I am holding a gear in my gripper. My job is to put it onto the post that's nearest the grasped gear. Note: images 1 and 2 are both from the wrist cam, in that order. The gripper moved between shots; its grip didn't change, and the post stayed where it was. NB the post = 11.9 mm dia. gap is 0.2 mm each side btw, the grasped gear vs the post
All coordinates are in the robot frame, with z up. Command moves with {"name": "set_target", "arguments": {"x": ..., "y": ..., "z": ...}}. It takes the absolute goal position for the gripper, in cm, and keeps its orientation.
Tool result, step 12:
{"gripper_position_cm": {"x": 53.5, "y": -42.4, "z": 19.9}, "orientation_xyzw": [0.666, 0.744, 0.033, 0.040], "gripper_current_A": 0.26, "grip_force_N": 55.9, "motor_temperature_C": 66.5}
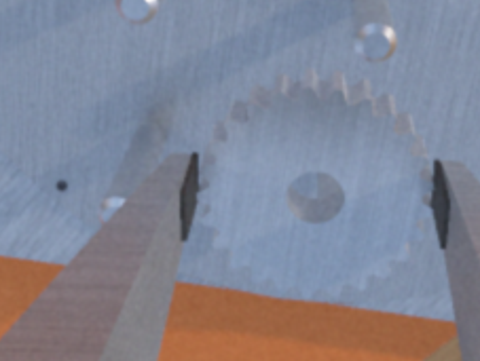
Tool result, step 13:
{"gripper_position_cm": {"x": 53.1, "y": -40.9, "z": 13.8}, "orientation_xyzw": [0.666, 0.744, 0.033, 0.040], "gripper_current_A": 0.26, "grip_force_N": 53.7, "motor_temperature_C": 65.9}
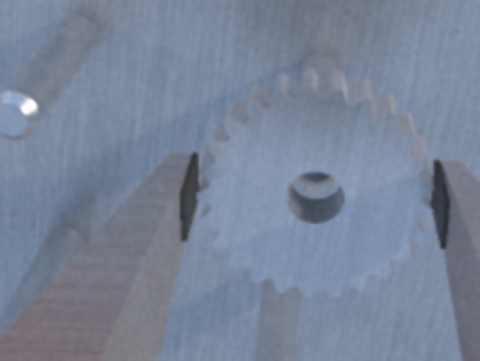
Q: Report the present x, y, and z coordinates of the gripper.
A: {"x": 53.1, "y": -40.9, "z": 13.8}
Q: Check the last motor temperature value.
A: 65.9 C
